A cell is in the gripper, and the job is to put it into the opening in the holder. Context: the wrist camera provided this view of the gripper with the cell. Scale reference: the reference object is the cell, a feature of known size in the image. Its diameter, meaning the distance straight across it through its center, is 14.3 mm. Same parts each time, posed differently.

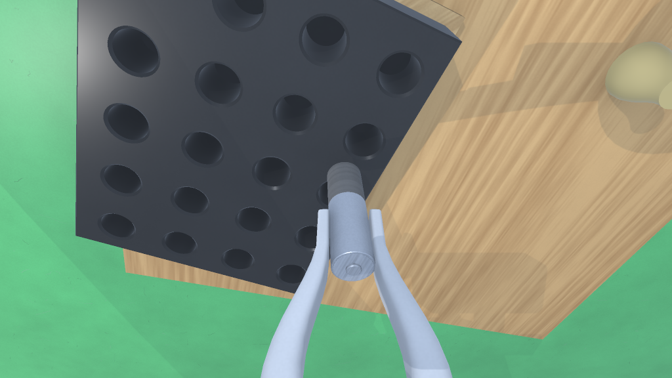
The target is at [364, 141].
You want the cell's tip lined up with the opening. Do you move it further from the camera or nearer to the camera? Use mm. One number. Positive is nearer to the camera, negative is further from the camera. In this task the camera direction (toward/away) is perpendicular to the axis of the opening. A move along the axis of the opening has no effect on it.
9
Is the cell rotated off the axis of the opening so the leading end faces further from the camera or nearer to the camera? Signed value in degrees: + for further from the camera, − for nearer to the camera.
-2
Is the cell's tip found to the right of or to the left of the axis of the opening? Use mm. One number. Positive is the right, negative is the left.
-10
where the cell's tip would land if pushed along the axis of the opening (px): [343, 161]
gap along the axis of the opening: 11 mm

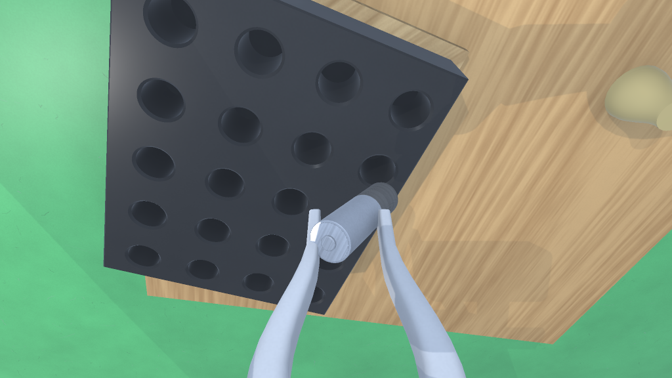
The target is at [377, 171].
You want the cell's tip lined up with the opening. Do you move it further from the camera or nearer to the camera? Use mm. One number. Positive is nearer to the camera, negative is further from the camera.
4
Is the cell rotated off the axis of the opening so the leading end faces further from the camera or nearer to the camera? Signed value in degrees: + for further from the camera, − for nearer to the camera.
26
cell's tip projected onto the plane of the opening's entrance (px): [378, 178]
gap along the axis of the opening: 15 mm

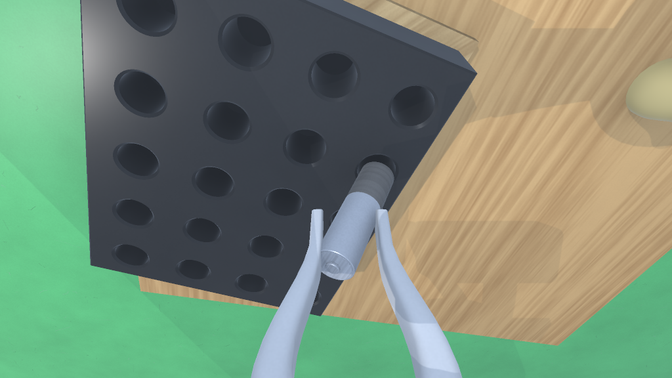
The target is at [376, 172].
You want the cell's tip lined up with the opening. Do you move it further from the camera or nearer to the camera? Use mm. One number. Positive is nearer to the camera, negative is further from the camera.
0
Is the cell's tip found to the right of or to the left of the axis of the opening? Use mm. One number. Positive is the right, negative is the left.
0
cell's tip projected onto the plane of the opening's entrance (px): [377, 171]
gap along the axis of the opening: 3 mm

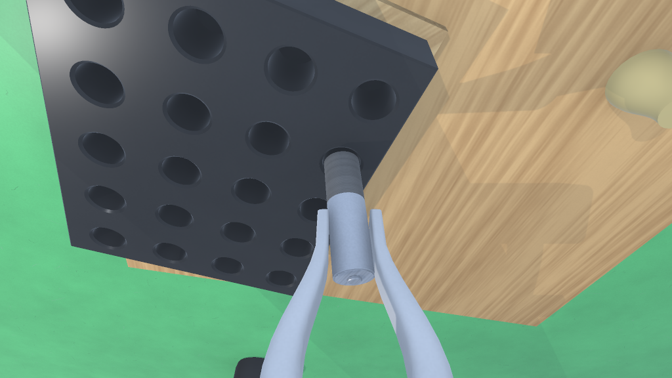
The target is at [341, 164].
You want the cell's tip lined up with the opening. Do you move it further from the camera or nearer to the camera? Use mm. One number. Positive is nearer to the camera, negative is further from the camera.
-3
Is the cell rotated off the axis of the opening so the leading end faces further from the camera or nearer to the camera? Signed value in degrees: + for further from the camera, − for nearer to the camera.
-11
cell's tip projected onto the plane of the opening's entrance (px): [341, 158]
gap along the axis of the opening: 3 mm

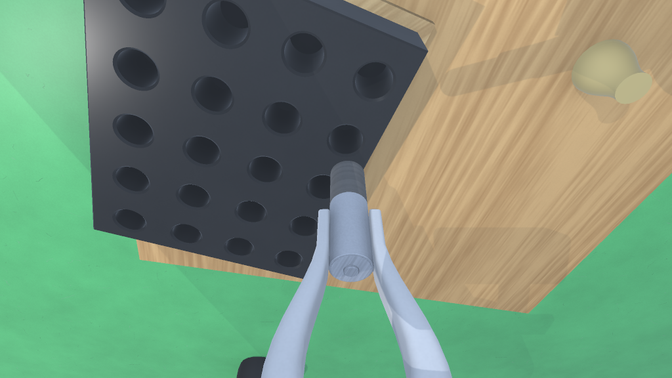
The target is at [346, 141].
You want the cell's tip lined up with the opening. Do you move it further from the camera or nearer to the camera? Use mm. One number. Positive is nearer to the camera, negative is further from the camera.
0
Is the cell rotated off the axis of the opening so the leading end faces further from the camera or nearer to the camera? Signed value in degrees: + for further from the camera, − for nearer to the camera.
0
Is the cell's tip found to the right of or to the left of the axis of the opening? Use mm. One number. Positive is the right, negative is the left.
0
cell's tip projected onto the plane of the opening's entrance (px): [346, 141]
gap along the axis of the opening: 26 mm

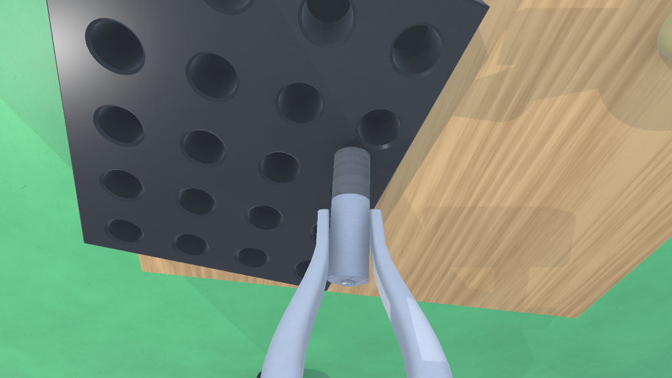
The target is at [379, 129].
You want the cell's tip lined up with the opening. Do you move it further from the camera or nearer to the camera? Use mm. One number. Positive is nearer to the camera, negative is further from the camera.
9
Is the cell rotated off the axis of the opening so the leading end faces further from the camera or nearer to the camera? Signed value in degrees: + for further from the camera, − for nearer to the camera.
-21
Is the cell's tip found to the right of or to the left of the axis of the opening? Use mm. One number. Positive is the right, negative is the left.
-12
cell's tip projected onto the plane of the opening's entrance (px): [352, 152]
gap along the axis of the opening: 3 mm

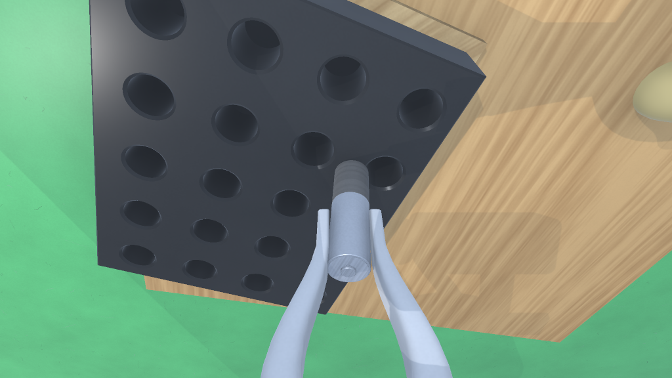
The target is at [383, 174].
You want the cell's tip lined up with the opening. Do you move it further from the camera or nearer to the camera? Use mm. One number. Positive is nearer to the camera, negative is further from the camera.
-3
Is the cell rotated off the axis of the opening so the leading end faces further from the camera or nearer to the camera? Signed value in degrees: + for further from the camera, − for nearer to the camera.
-1
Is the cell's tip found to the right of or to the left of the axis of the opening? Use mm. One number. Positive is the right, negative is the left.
-14
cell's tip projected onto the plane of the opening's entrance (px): [351, 172]
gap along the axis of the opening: 1 mm

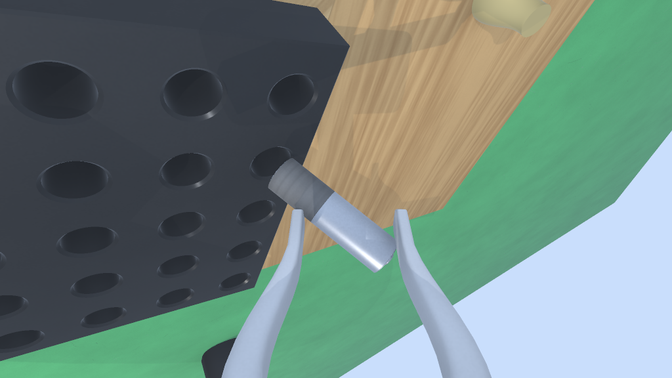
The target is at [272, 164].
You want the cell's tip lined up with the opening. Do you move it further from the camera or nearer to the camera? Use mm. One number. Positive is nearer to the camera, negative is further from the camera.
-5
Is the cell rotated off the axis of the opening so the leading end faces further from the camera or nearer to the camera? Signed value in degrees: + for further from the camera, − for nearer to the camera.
-24
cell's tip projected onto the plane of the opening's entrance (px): [271, 156]
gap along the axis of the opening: 9 mm
